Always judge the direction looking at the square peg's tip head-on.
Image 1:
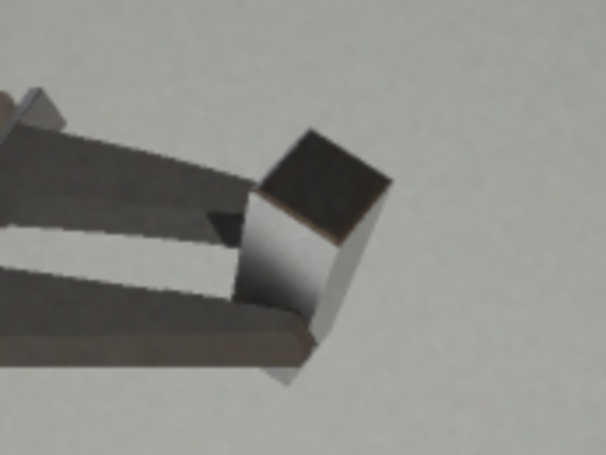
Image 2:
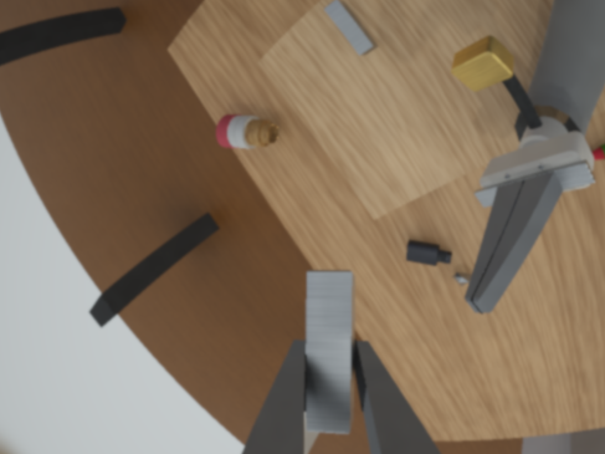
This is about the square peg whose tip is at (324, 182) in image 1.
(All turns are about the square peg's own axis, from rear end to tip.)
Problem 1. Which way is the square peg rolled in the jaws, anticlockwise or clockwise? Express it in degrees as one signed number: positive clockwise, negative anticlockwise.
12
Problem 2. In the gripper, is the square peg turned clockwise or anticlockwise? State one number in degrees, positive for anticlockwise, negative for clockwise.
-12
